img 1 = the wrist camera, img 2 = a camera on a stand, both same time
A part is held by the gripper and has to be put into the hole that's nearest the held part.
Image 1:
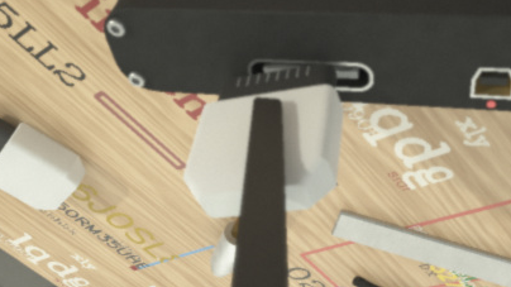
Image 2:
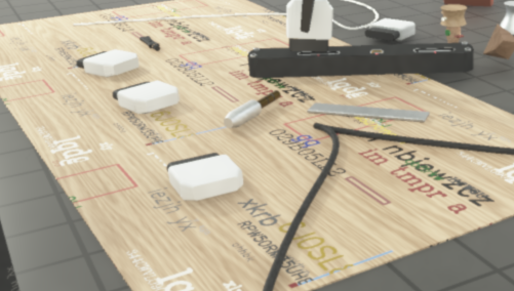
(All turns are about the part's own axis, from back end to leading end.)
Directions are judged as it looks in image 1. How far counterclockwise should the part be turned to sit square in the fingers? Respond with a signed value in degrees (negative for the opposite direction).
-24
